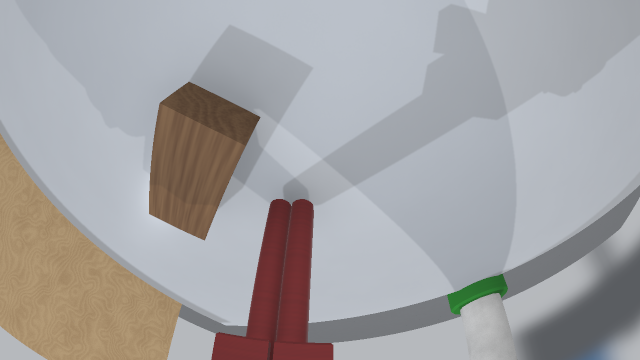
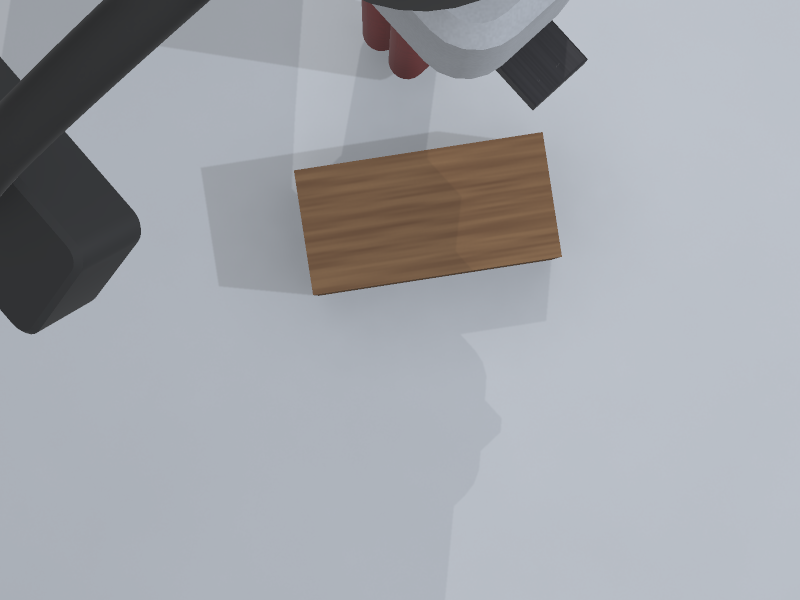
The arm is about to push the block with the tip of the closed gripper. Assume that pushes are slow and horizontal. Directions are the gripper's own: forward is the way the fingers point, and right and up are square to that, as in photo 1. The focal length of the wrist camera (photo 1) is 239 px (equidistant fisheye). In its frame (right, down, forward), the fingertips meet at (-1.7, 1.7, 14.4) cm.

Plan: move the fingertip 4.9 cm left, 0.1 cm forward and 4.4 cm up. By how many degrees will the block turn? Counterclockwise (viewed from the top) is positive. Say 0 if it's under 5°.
30
